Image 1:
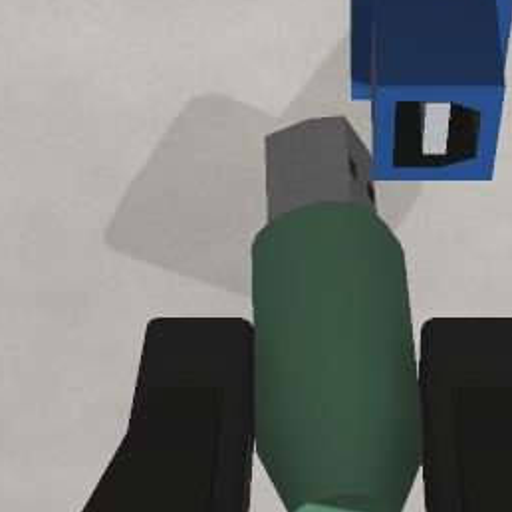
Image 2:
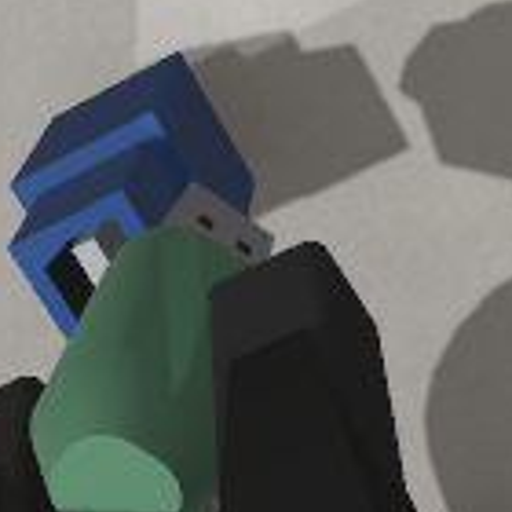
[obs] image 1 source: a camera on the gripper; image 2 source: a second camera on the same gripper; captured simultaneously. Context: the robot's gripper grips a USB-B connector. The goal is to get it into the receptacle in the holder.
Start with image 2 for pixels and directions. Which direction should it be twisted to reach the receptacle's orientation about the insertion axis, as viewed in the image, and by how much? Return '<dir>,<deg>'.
clockwise,27
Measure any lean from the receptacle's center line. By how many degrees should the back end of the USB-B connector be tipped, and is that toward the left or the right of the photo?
2°, toward the right.
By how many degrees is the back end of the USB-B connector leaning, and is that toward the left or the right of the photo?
2°, toward the left.
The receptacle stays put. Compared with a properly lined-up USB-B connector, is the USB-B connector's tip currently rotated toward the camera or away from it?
The tip is rotated 2° toward the camera.
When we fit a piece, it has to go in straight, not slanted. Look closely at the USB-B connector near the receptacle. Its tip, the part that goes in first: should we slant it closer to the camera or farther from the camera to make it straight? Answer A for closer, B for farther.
B
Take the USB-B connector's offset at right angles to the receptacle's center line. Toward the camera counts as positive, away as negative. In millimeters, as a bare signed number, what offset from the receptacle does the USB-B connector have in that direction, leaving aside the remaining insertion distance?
7
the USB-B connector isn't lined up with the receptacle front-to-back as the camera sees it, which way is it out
forward, toward the camera
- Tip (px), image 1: (321, 147)
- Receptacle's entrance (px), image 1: (436, 135)
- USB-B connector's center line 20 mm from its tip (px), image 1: (333, 325)
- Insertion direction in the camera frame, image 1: [0.00, -0.82, 0.58]
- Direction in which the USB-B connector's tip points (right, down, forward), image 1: [-0.05, -0.82, 0.57]
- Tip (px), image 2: (209, 240)
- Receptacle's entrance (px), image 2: (100, 278)
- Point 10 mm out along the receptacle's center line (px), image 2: (79, 330)
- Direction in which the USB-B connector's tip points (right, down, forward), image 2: [0.18, -0.47, 0.87]
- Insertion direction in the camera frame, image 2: [0.13, -0.45, 0.88]
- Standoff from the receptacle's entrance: 2 mm
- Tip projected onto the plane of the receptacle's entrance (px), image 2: (212, 230)
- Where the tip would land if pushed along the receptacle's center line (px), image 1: (321, 130)
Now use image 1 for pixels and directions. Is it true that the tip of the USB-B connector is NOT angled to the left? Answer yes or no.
no
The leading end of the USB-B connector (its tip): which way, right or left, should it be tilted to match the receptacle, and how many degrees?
Right, 3°
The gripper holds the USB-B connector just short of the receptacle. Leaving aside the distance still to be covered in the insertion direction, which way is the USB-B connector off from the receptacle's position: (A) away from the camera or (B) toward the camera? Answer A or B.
B
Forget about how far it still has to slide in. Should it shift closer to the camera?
No
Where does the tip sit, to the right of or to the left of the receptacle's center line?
Left
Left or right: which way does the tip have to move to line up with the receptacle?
Right
